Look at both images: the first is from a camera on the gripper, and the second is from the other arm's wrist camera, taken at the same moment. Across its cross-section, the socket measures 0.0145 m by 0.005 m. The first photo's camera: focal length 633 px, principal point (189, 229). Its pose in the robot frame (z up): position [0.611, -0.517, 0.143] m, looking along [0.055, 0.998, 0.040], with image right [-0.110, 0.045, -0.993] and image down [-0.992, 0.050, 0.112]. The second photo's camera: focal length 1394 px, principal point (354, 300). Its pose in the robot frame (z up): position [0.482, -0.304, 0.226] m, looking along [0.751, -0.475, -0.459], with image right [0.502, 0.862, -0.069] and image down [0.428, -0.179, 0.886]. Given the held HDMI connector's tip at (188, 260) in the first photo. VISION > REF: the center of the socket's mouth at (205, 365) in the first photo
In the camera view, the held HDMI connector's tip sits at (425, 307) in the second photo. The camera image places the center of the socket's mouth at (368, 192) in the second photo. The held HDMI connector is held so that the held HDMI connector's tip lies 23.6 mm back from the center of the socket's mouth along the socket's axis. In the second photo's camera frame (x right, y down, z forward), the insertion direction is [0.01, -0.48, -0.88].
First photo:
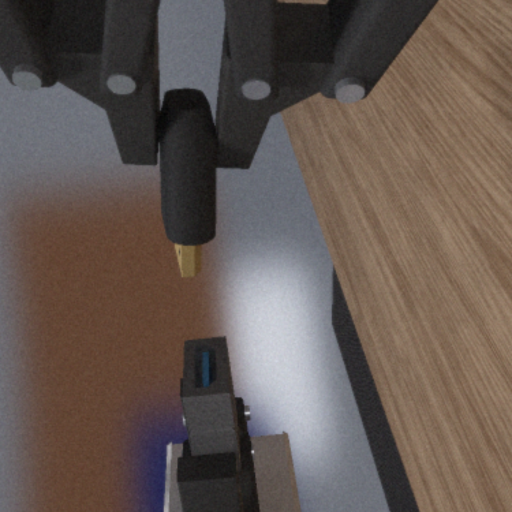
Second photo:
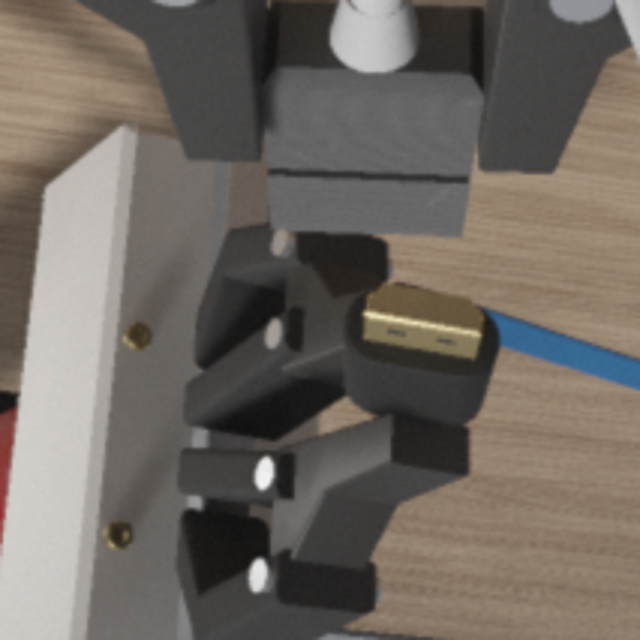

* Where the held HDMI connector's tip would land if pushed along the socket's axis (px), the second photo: (438, 200)
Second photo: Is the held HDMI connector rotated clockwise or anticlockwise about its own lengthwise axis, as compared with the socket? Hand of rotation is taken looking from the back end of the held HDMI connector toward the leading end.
Anticlockwise
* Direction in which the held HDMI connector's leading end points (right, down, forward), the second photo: [0.00, -0.36, -0.93]
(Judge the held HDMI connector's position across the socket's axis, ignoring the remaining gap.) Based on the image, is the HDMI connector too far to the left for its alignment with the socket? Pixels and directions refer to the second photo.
No
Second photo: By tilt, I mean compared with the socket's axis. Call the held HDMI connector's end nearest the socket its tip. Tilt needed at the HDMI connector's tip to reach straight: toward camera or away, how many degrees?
Away, 8°
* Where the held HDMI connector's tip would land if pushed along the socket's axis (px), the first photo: (202, 344)
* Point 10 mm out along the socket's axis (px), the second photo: (366, 241)
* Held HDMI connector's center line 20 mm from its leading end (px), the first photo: (187, 177)
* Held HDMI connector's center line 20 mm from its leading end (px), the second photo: (418, 360)
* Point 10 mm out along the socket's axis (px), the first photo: (199, 330)
